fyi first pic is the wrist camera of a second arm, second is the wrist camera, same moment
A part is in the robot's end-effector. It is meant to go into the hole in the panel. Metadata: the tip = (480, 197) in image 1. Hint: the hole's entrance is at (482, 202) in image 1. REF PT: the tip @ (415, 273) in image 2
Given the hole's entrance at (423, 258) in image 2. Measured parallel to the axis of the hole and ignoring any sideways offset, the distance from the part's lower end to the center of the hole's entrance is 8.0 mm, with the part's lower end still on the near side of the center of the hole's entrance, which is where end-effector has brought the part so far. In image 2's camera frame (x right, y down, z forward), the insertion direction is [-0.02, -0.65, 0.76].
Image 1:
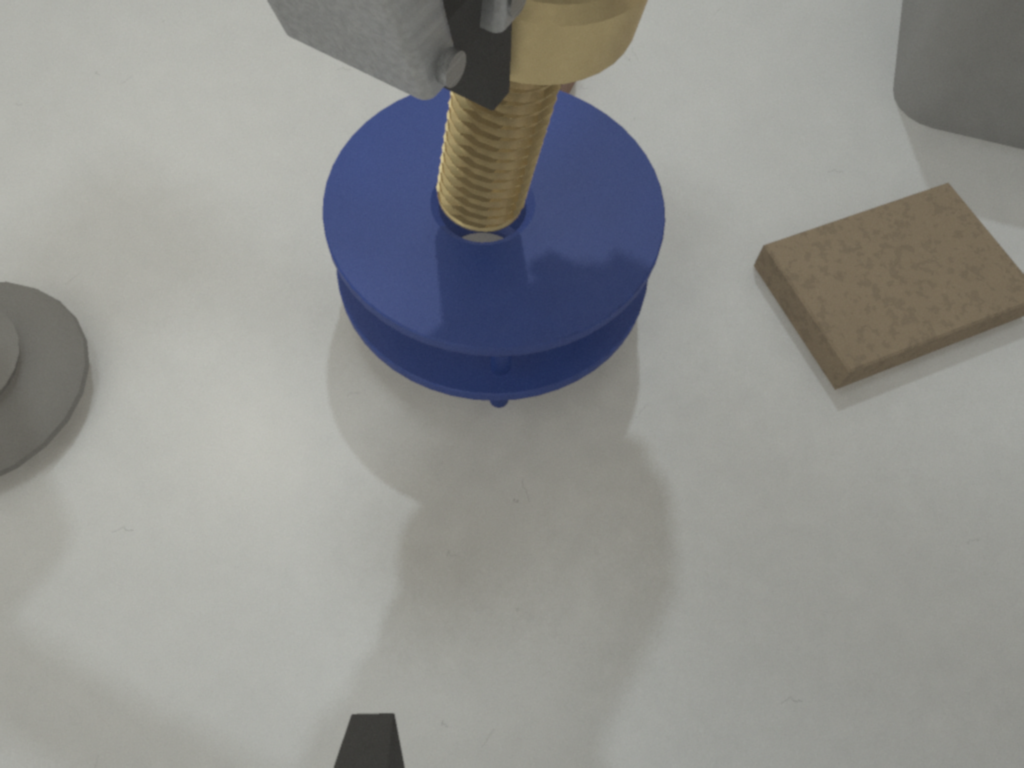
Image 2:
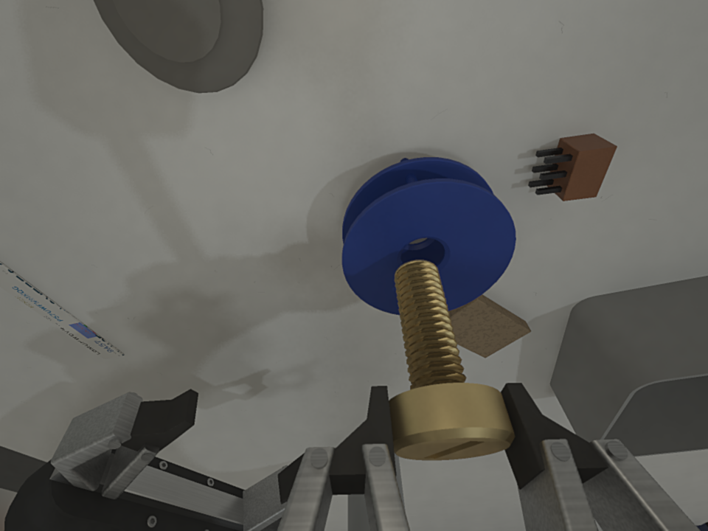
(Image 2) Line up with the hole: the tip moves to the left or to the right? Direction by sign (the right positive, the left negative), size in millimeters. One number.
5.2

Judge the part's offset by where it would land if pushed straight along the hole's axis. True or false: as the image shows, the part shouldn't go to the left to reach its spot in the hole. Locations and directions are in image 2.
True

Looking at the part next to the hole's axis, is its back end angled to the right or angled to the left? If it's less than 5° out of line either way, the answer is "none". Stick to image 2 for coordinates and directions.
none

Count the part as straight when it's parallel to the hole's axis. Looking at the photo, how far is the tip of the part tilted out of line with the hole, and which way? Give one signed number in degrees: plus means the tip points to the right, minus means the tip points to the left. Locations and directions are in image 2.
3°

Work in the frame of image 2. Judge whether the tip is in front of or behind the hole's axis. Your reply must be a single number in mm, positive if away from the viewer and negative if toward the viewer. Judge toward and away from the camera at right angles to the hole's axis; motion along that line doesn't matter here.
0.5

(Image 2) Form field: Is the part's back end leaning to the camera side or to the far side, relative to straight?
The back end leans 8° to the far side.

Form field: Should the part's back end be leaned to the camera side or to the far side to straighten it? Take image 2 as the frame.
The back end should be leaned 8° to the camera side.
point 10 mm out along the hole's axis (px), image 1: (483, 173)
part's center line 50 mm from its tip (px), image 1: (519, 24)
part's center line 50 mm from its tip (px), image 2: (438, 384)
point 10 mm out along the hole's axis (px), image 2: (427, 272)
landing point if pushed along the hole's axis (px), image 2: (412, 261)
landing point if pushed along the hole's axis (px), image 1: (480, 220)
